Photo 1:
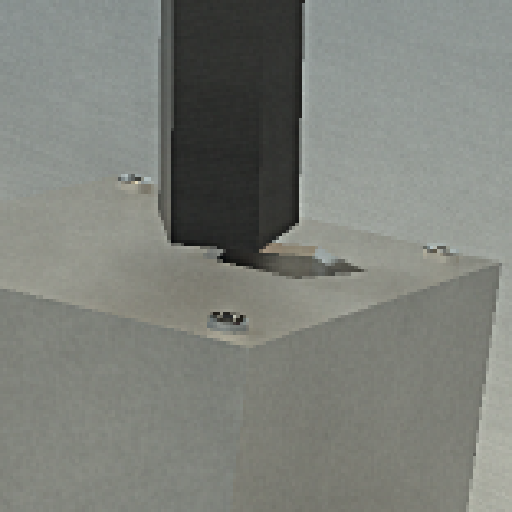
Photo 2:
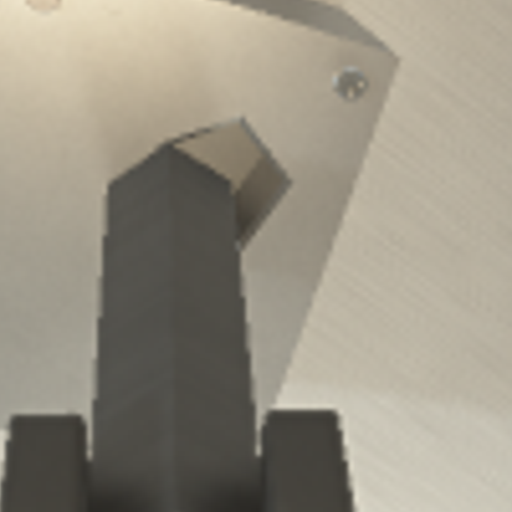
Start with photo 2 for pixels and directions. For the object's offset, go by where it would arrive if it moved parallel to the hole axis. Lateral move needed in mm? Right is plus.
7 mm
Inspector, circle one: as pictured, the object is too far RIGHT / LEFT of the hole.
Left
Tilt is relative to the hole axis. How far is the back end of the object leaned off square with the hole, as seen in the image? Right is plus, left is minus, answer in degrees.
-6°
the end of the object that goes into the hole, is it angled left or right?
right
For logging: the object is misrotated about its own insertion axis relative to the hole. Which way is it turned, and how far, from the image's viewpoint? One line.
counterclockwise 18 degrees
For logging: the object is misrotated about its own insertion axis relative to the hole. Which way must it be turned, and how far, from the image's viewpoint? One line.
clockwise 18 degrees
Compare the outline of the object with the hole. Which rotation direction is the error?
Counterclockwise
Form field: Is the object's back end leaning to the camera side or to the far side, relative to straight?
The back end leans 10° to the far side.
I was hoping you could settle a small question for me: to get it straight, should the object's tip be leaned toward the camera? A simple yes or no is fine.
No
